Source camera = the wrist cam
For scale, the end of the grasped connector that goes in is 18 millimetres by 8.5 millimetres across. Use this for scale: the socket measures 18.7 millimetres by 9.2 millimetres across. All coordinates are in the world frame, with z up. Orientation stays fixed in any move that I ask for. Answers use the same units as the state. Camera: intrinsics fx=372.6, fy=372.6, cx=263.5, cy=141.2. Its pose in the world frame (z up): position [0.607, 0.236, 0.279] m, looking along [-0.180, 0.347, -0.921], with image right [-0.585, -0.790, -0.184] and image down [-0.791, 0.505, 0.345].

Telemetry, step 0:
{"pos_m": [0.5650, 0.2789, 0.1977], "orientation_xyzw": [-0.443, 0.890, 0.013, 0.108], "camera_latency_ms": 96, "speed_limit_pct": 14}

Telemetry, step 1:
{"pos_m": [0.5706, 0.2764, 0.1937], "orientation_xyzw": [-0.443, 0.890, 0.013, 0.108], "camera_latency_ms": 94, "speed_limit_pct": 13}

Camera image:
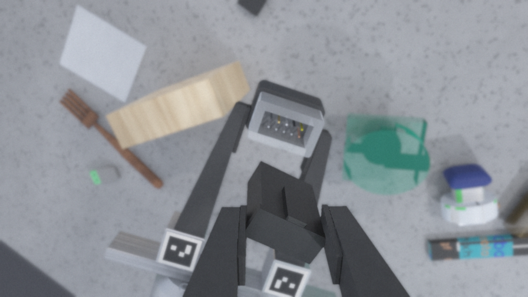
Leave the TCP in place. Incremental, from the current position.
[0.0000, 0.0000, 0.0000]
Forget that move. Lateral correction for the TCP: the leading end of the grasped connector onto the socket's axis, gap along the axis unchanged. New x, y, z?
[0.5749, 0.2708, 0.1938]
